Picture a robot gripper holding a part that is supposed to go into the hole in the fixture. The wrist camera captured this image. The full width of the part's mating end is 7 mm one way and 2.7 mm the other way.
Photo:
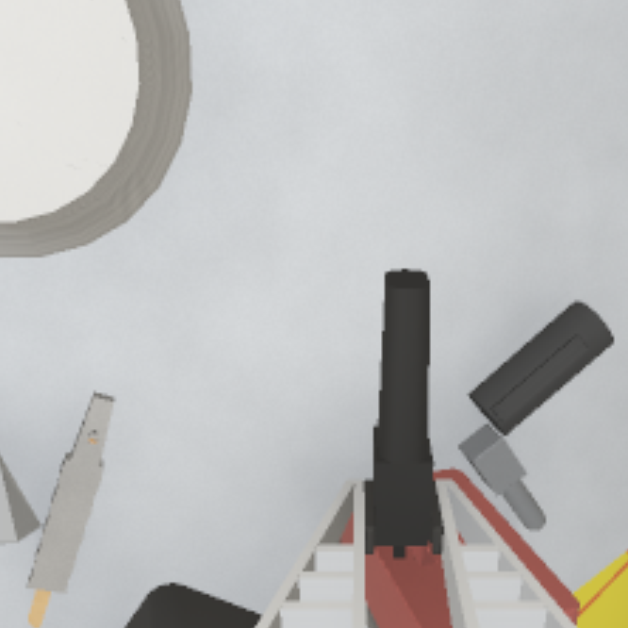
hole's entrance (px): (422, 553)
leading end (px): (398, 549)
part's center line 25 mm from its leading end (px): (401, 452)
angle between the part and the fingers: 90.0°
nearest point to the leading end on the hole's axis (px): (422, 549)

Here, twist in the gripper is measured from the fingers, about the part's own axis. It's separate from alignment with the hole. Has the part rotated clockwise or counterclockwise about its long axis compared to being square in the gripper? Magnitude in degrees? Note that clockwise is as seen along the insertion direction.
Unclear from this view: probably between 16.0° clockwise and 22.0° counterclockwise. I'd look again from closer, or from another side.

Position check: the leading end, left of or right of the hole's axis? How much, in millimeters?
5.3 mm left

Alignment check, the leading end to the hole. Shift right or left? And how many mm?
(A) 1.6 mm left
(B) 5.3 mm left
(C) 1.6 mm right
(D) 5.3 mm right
D

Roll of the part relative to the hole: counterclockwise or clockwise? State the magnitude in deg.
Hard to tell from this view: somewhere between 25.0° clockwise and 13.0° counterclockwise. A closer look or another angle would help.

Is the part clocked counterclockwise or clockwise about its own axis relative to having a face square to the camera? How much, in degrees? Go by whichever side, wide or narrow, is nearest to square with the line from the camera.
Unclear from this view: somewhere between 6.0° clockwise and 31.0° counterclockwise. I'd look again from closer, or from another side.
